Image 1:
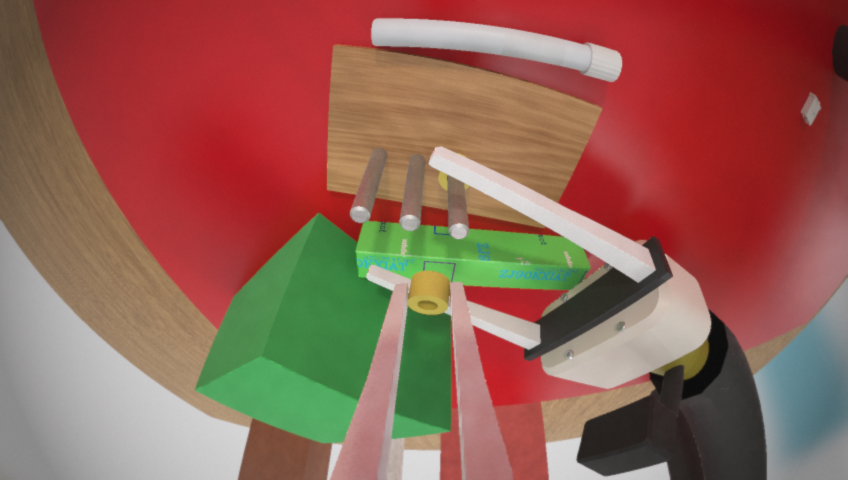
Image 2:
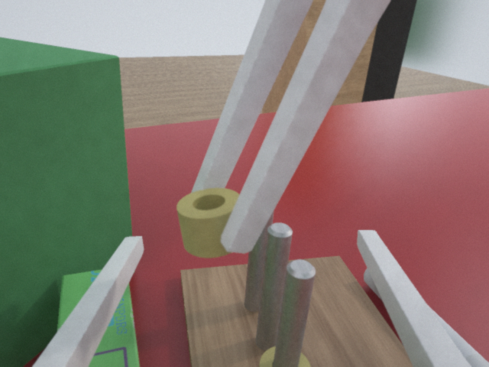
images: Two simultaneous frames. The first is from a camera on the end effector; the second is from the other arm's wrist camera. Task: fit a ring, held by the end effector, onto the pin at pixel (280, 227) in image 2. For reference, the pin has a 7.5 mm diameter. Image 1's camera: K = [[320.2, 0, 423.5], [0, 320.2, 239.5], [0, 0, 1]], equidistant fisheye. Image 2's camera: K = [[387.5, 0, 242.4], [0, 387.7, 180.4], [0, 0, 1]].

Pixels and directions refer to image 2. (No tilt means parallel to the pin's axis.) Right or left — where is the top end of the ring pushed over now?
It is pushed over to the left.
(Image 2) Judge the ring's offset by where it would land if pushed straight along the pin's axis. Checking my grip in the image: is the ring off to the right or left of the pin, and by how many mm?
Left, 17.5 mm
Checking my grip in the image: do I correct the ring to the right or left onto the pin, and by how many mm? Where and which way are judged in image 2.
Right, 17.5 mm
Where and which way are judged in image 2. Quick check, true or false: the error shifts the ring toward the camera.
True
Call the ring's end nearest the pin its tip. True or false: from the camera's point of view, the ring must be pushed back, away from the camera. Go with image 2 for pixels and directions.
True
